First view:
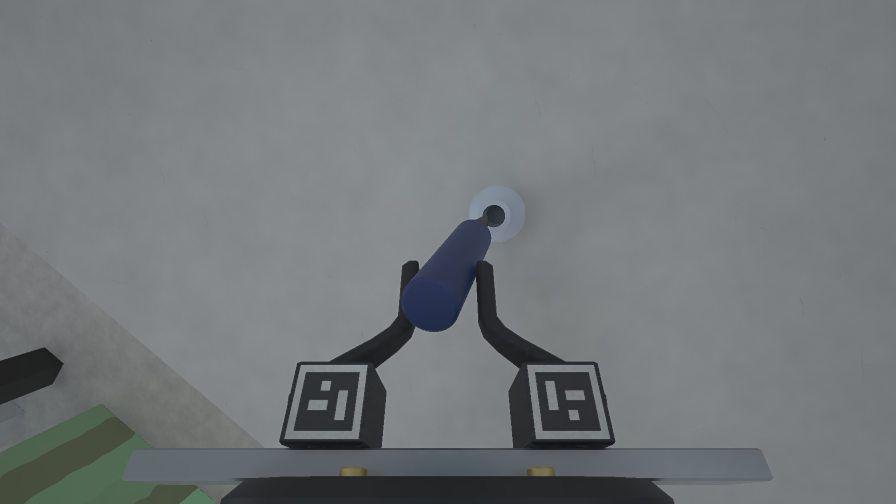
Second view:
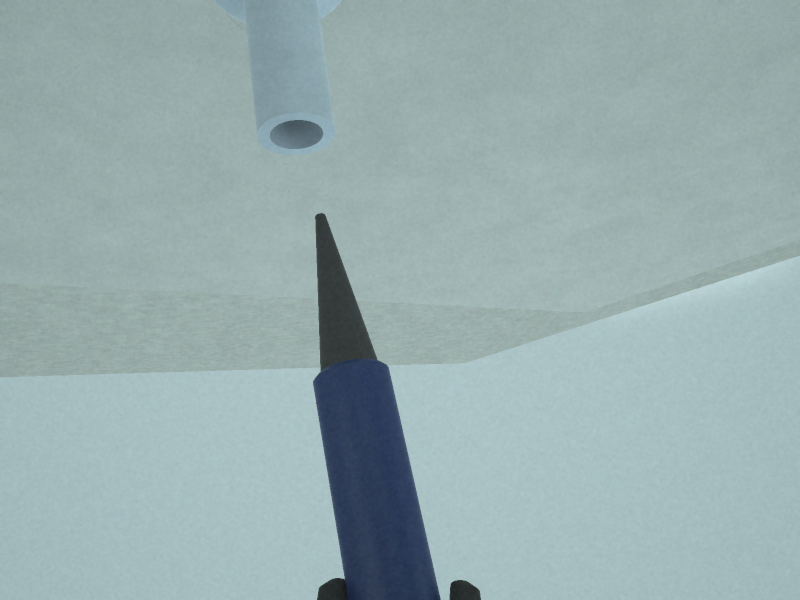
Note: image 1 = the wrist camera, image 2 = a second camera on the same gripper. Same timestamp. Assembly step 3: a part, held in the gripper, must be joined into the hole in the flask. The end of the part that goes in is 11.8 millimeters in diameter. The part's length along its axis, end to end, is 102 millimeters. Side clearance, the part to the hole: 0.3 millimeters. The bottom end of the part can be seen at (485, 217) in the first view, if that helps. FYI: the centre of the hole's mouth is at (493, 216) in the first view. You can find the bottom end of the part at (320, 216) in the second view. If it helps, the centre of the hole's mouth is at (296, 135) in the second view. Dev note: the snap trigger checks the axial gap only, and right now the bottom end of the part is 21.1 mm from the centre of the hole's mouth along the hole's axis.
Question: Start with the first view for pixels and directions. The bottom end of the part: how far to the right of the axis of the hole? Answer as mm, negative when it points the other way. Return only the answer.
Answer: -3.1
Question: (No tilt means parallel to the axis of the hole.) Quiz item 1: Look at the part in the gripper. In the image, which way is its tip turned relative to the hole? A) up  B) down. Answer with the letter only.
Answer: A
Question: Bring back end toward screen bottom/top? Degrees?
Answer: Toward screen top, 11°
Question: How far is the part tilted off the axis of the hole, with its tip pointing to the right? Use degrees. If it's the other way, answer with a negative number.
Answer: 4
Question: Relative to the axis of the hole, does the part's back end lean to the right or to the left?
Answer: Left
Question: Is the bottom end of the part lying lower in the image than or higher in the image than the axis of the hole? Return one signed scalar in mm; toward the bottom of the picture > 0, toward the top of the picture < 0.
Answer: -0.1
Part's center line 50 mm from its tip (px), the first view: (467, 246)
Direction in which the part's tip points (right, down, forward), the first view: [0.23, -0.30, 0.93]
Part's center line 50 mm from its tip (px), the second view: (362, 432)
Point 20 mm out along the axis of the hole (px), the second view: (306, 213)
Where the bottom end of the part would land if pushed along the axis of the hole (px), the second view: (309, 133)
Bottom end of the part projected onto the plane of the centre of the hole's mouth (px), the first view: (488, 215)
